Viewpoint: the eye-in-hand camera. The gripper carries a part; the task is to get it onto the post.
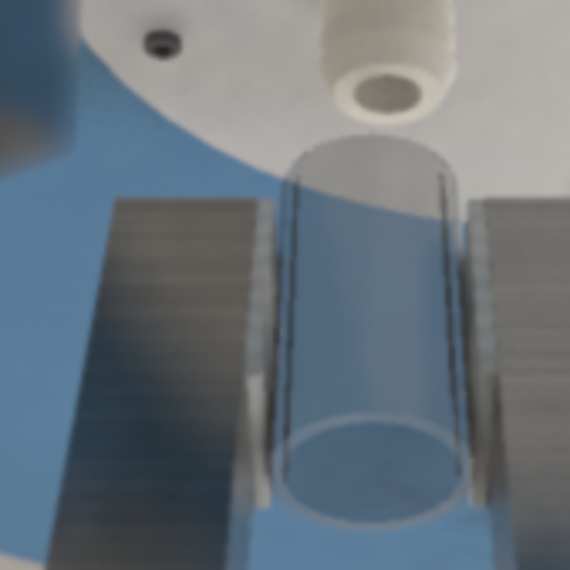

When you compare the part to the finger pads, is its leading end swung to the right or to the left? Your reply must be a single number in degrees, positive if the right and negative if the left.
0
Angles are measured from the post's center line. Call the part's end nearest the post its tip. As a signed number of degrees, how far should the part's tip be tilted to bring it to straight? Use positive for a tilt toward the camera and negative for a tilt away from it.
+12°
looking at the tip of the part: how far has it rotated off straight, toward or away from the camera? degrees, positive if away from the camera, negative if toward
+12°
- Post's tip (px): (387, 94)
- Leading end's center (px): (369, 194)
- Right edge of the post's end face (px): (442, 94)
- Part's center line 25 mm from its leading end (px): (371, 429)
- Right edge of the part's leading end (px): (458, 193)
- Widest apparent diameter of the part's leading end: 178 px
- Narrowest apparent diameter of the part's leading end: 120 px
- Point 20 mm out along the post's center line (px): (389, 283)
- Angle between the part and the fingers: 5°
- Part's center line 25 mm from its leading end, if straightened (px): (369, 461)
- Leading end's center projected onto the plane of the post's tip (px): (369, 89)
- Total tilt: 12°
